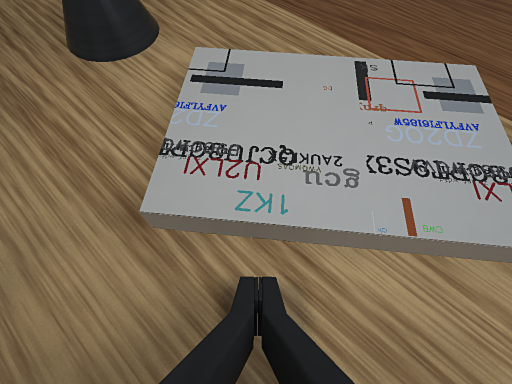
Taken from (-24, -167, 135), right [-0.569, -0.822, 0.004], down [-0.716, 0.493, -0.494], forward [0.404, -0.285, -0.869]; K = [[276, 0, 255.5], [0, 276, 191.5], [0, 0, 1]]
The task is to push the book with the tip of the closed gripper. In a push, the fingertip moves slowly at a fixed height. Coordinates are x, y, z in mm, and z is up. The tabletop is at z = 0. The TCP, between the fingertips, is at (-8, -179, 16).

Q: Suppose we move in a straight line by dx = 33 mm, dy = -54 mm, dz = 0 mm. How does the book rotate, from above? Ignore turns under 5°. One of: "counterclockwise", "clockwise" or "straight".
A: straight
